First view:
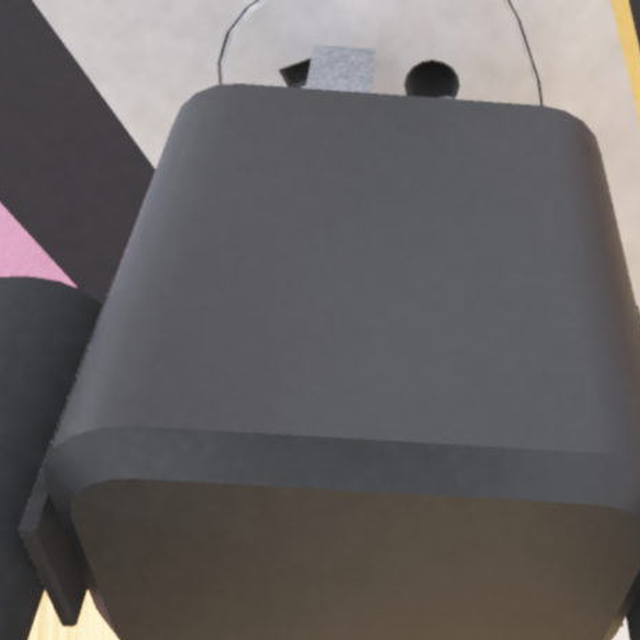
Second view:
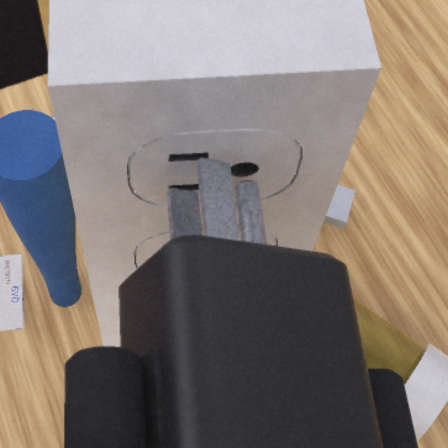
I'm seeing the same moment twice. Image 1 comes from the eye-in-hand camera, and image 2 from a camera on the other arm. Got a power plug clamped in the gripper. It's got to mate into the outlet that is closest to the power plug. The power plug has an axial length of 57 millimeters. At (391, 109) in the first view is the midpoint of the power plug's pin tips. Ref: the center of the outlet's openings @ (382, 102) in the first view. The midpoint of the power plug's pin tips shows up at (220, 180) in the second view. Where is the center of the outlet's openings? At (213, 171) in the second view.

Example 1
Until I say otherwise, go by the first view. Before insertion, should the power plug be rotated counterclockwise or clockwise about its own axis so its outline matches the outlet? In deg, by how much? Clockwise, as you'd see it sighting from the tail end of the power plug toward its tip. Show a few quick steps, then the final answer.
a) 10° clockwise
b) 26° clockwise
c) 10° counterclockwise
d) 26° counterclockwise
Across its tip, its midline runs from (315, 103) to (465, 114)
Matched to the outlet, that would run from (323, 132) to (462, 84)
So it's rolled about 26° clockwise
Answer: d
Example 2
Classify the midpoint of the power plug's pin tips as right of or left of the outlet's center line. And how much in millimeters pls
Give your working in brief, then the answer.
Tip at (391, 109), outlet at (382, 102)
Gap along the axis ≈ 2.0 mm
Pushed straight in, it lands at (391, 99)
Its miss has a component of 9.0 px right
Scale that way ≈ 9.05 px/mm
Offset = 9.0 / 9.05 = 1.0 mm
Answer: 1.0 mm right
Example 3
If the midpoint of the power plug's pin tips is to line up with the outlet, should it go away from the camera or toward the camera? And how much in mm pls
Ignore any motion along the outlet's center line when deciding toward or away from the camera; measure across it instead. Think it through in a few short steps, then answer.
The first view: tip at (391, 109), outlet at (382, 102)
The second view: tip at (220, 180), outlet at (213, 171)
Let g be the gap along the axis, d the offset away from the first view's camera, and s the offset to the right in the first view
s ≈ 1.0 mm
In the first view it looks 0.6 mm out along the axis: 0.52 g + 0.85 d - 0.01 s = 0.6
In the second view it looks 1.8 mm out along the axis: 0.89 g + 0.39 d + 0.25 s = 1.8
Solving: g = 1.9 mm, d = -0.5 mm
Answer: 0.5 mm away
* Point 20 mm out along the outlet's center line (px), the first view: (373, 215)
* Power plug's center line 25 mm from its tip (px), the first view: (381, 260)
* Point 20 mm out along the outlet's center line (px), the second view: (224, 268)
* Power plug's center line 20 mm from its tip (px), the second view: (231, 278)
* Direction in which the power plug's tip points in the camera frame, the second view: [-0.06, -0.82, 0.57]
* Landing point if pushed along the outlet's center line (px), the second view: (219, 171)
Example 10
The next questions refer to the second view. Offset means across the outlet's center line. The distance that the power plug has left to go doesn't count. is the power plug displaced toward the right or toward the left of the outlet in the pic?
toward the right
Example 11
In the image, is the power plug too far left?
No
